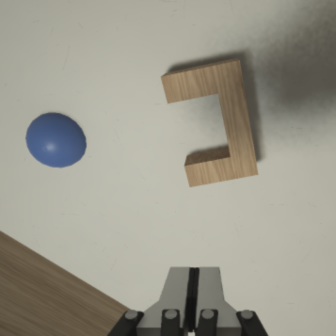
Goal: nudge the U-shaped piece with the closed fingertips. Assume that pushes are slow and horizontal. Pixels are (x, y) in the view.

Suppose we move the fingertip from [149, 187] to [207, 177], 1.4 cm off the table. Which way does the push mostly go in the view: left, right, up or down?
right

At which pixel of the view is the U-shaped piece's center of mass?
[219, 123]

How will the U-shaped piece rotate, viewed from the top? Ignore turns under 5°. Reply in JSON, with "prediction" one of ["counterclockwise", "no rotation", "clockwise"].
{"prediction": "counterclockwise"}
